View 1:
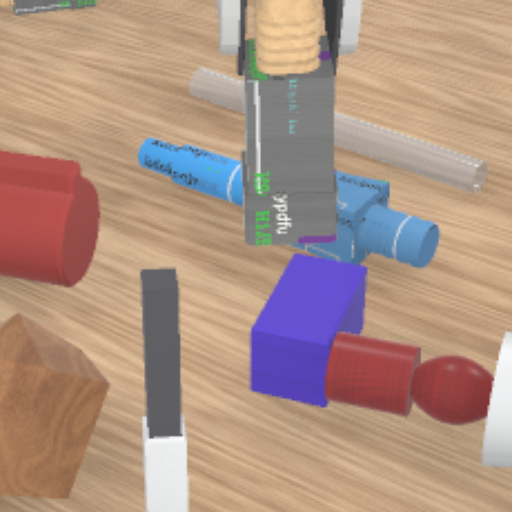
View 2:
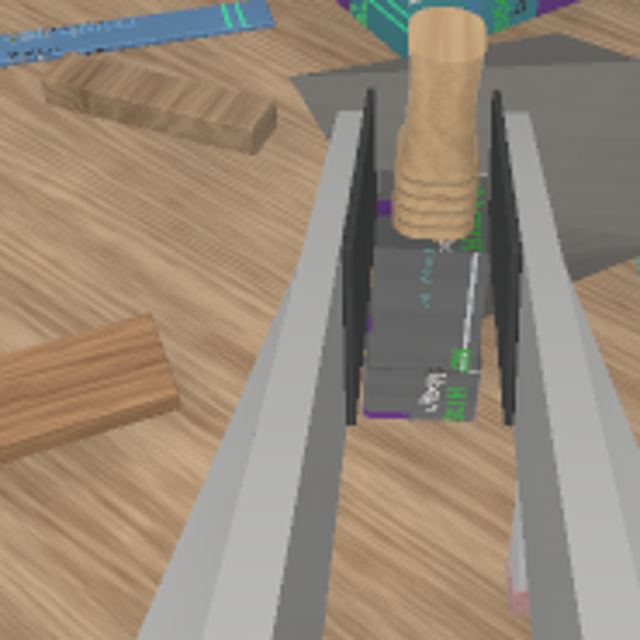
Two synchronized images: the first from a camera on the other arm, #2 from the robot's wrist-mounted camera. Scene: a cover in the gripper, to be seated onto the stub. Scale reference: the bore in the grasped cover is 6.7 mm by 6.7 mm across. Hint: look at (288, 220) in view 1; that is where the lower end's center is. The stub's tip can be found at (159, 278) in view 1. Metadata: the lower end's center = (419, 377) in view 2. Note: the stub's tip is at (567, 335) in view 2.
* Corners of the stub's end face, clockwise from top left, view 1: (140, 270), (175, 267), (178, 287), (142, 289)
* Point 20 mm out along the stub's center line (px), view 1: (156, 178)
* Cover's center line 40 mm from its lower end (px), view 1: (286, 13)
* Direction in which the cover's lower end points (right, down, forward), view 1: [0.08, 0.82, 0.56]
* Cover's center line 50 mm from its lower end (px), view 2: (442, 93)
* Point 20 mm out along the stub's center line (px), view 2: (581, 242)
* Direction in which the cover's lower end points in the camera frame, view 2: [-0.08, 0.78, 0.63]
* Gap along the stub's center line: 4.0 mm
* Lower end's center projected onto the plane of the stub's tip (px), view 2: (419, 395)
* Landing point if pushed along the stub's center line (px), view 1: (288, 238)

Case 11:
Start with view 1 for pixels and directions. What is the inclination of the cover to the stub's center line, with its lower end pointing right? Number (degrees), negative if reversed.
2

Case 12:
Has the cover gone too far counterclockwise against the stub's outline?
No

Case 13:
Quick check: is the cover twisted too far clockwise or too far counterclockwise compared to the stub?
clockwise

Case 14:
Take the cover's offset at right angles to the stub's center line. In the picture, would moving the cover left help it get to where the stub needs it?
Yes

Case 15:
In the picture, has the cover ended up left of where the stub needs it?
No

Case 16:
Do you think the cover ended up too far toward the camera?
No

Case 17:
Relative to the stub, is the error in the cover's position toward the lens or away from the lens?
Away from the lens
